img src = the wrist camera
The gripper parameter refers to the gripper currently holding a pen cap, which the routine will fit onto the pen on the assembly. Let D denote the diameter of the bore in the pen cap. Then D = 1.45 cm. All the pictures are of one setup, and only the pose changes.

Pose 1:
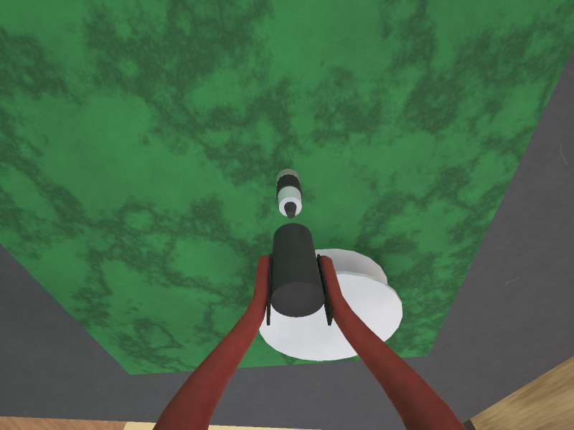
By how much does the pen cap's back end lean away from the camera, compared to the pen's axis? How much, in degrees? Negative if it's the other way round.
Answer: 0
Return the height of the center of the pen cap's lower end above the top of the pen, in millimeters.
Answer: 20.0

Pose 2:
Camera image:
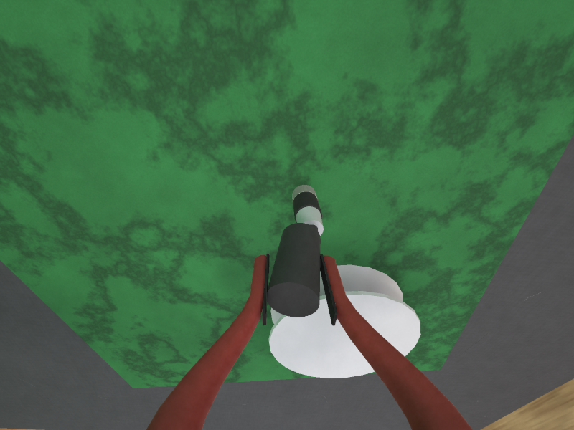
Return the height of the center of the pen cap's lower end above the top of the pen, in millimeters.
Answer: 6.9
